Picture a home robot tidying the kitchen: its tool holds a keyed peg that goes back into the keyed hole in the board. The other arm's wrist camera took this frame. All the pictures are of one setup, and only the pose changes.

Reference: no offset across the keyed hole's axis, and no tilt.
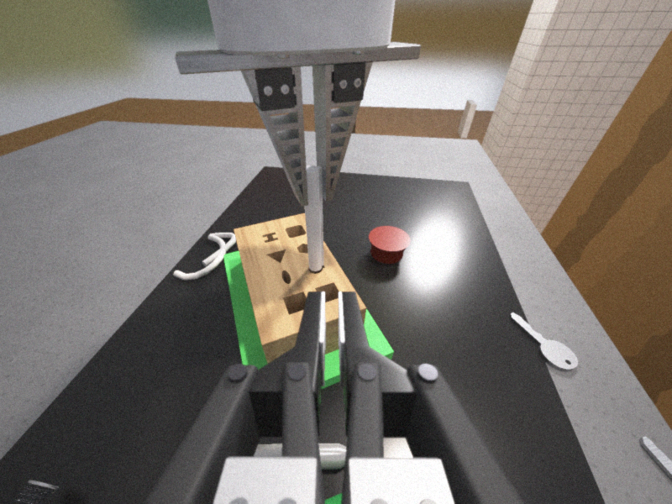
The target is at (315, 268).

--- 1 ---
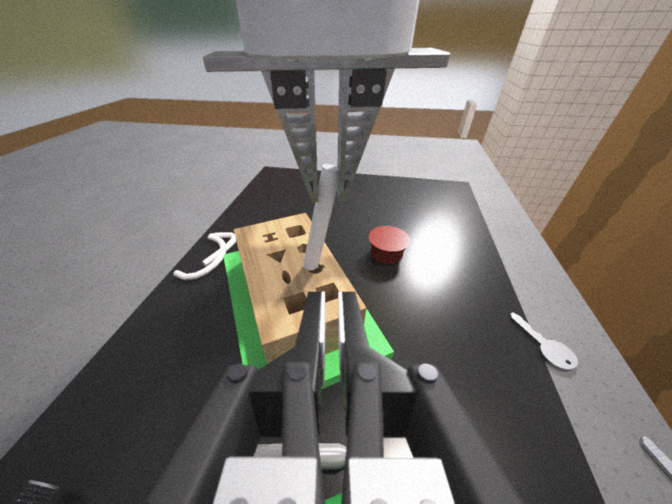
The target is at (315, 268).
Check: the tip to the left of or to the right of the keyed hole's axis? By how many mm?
Left, 4.9 mm

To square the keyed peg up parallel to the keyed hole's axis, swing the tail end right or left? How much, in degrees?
Left, 12°

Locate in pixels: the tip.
(309, 266)

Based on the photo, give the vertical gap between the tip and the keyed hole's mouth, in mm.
1.7 mm

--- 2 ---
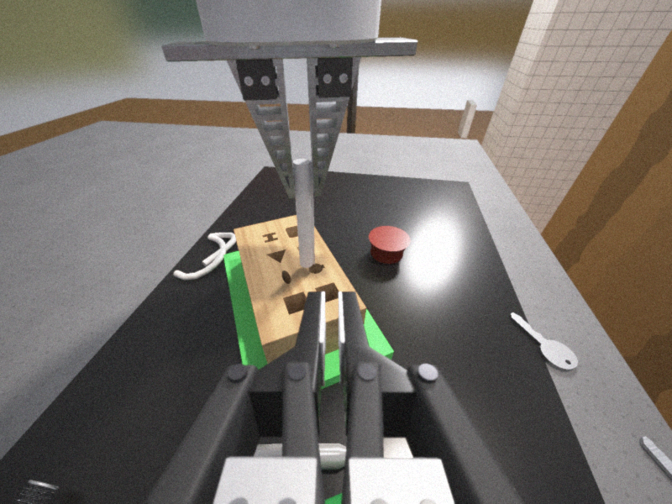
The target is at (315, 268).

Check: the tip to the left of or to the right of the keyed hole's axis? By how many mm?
Left, 7.4 mm

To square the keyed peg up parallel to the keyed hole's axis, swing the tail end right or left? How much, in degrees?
Left, 1°

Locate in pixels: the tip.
(306, 263)

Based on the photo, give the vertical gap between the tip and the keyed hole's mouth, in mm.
4.7 mm

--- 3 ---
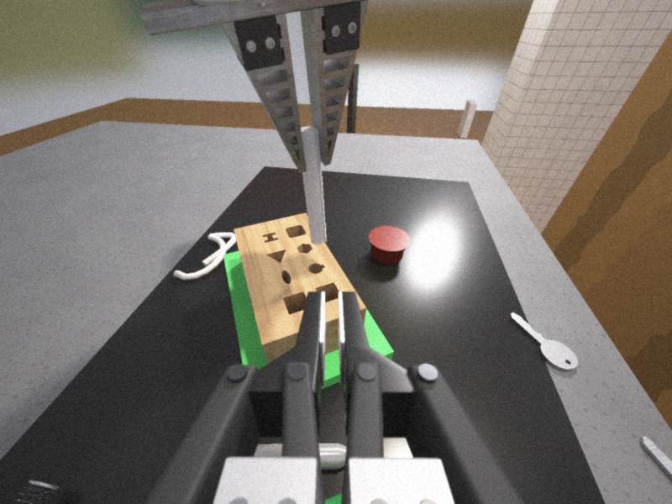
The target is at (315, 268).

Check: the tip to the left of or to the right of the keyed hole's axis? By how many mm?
Right, 2.7 mm

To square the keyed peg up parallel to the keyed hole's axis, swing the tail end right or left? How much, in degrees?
Right, 3°

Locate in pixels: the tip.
(317, 240)

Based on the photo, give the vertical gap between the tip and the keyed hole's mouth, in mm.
23.8 mm

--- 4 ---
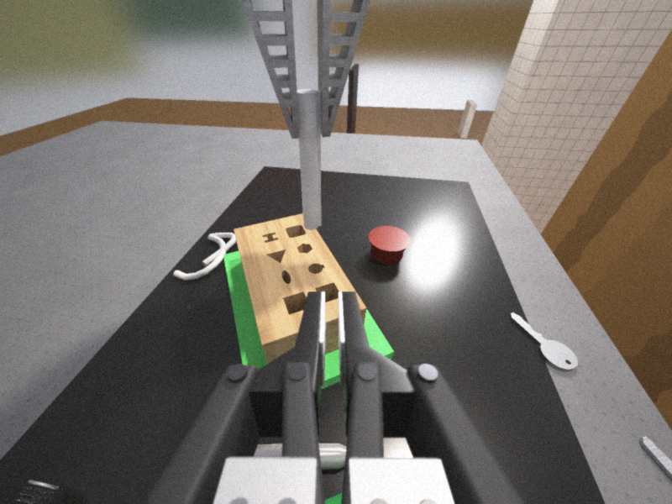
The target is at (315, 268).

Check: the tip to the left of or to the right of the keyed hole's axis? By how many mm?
Left, 1.5 mm

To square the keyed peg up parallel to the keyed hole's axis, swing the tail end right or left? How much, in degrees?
Left, 1°

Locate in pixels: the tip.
(311, 225)

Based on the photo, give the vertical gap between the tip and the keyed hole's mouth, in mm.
45.4 mm

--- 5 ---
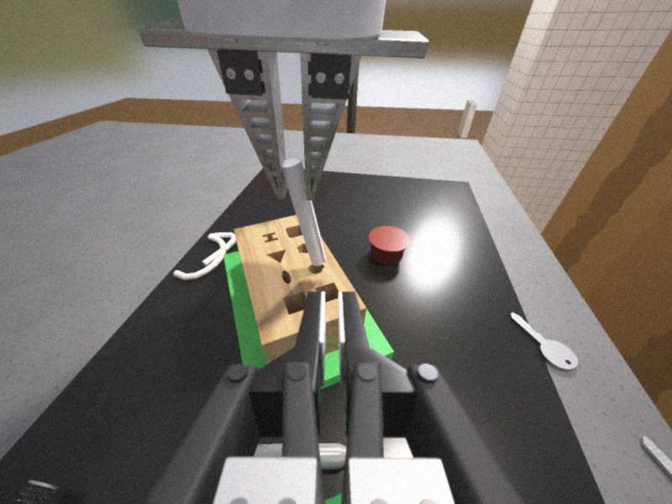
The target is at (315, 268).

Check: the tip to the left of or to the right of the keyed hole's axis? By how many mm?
Right, 2.0 mm

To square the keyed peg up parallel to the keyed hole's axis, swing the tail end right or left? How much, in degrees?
Right, 9°

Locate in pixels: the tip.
(317, 261)

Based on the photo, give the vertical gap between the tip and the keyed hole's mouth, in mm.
10.5 mm

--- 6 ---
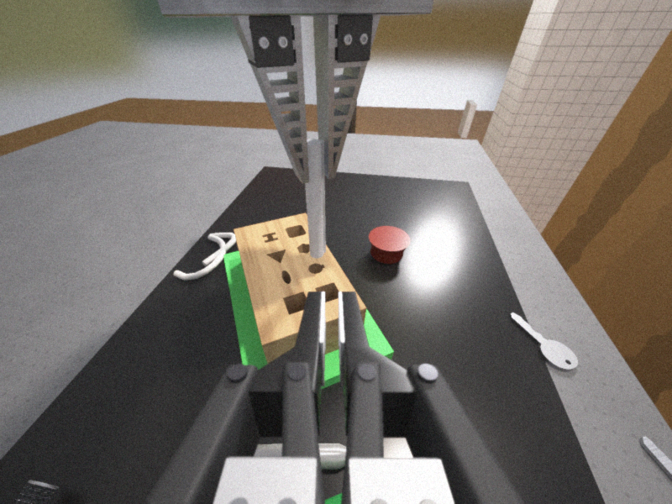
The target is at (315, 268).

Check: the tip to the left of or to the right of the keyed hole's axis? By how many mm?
Right, 1.6 mm

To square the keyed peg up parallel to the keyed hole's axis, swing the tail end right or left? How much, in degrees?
0°

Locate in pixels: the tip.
(316, 253)

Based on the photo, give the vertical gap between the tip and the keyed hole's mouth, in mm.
19.8 mm

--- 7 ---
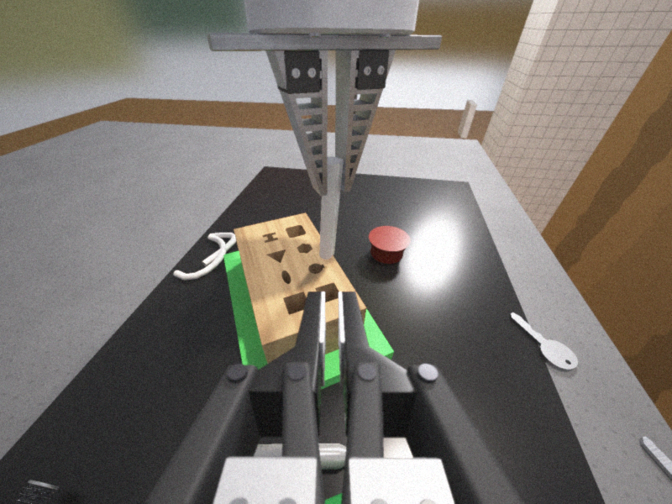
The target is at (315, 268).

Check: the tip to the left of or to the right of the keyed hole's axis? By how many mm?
Right, 8.9 mm

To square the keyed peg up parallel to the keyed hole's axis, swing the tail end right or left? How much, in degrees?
Left, 3°

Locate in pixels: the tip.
(325, 254)

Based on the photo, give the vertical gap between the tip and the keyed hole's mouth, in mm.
7.1 mm
